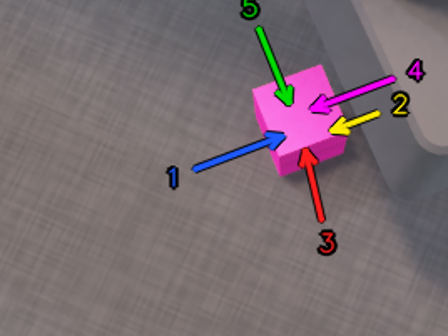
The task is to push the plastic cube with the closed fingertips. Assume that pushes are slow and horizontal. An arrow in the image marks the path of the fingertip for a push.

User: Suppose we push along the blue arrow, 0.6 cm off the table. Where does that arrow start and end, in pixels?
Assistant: From [195, 169] to [282, 136]

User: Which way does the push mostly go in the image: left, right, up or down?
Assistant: right

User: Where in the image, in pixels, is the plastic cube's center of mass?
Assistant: [299, 123]

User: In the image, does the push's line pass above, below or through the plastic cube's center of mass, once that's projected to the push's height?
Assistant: Through it

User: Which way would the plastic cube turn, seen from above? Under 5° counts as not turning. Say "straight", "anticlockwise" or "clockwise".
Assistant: straight
